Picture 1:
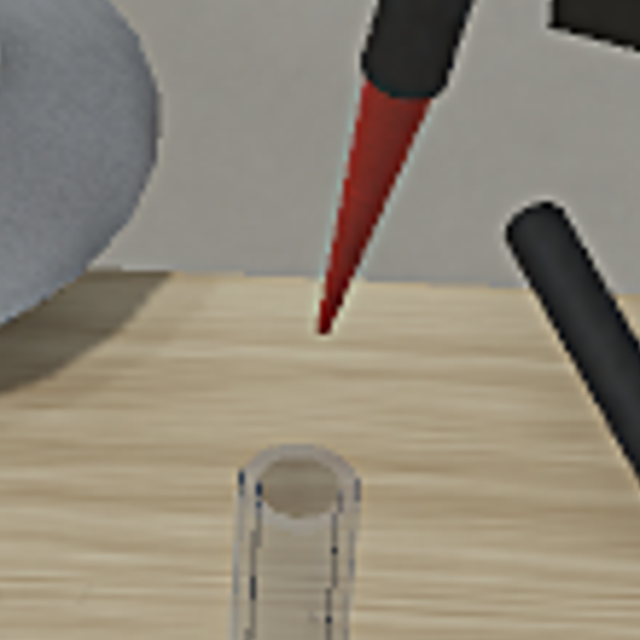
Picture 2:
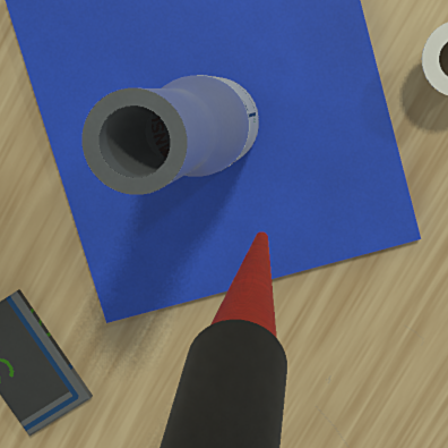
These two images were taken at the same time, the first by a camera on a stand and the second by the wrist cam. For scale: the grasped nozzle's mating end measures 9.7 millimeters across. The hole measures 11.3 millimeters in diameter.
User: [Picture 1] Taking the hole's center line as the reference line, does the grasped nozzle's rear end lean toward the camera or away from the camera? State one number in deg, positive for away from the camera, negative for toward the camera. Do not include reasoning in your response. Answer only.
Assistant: 6
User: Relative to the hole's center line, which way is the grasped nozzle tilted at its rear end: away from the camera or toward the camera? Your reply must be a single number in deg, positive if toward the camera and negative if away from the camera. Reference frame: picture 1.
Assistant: -6
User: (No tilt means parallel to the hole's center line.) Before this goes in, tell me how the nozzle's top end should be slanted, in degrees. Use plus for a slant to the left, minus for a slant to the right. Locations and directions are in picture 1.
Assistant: +10°
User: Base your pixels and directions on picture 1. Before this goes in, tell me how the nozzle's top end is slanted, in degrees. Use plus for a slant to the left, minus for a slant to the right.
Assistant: -10°
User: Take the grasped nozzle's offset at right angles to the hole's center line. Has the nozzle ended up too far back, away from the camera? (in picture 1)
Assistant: Yes
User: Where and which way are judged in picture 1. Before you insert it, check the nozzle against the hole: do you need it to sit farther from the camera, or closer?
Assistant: Closer
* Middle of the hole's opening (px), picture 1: [299, 487]
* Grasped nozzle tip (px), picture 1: [322, 330]
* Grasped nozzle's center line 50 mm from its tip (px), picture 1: [414, 38]
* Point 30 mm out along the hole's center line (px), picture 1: [310, 329]
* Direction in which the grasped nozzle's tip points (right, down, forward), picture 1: [-0.20, 0.68, 0.70]
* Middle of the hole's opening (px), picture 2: [134, 141]
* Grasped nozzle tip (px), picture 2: [261, 237]
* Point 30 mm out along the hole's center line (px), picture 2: [93, 152]
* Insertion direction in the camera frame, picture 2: [0.01, -0.19, 0.98]
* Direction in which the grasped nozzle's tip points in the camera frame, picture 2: [0.02, -0.39, 0.92]
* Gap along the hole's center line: 0.006 m
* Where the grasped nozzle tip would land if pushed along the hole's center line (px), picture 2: [264, 233]
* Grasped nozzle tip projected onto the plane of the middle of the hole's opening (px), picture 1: [320, 359]
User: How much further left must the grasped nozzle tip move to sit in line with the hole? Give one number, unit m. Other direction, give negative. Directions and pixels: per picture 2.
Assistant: 0.020
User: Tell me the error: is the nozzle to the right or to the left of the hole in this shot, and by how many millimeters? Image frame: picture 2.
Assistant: To the right, 20 millimeters
